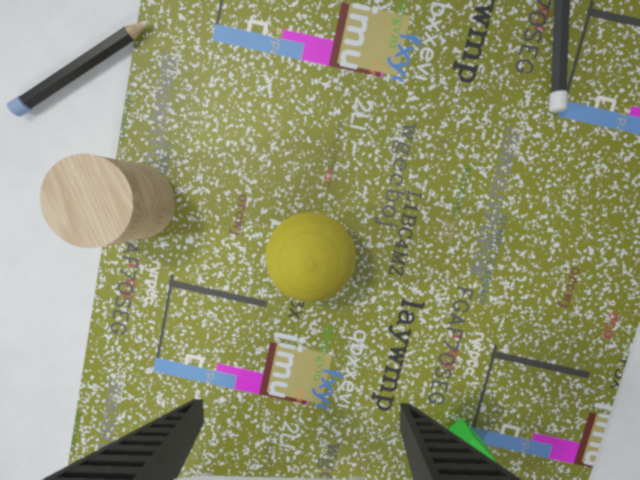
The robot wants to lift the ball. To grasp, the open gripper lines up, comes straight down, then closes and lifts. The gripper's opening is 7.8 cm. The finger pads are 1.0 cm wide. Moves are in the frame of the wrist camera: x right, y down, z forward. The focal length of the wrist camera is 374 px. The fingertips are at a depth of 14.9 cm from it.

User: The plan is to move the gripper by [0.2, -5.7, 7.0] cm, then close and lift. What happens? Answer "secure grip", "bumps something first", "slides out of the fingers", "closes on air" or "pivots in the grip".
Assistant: secure grip

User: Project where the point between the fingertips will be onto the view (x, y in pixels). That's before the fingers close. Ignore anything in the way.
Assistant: [311, 260]

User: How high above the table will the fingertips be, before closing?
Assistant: 3.0 cm

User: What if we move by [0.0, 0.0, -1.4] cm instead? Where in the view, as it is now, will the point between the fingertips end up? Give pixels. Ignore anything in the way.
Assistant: [299, 431]

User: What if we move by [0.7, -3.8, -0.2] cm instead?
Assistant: [319, 317]

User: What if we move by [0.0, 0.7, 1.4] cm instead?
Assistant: [302, 415]

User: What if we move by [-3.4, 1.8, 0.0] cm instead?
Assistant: [214, 457]

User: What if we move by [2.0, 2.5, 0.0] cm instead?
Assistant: [351, 475]

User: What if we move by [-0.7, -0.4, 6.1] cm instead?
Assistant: [294, 356]
